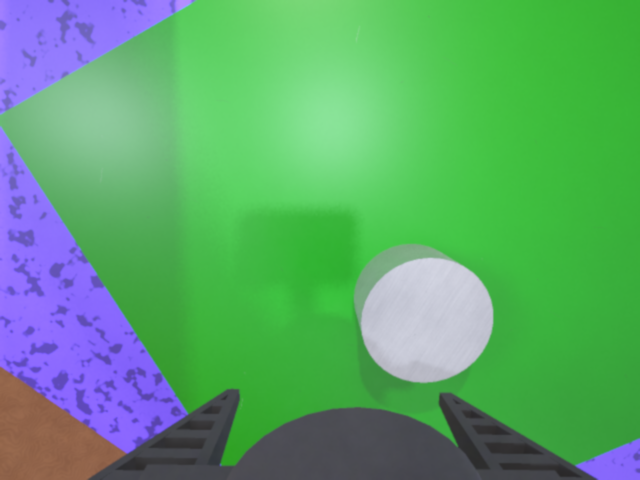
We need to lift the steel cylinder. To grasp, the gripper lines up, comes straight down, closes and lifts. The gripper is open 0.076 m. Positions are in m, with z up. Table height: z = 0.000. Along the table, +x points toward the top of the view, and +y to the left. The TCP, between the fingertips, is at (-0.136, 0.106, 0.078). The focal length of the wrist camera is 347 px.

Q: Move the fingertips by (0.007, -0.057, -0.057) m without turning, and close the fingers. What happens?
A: A finger hits the steel cylinder on the way in.
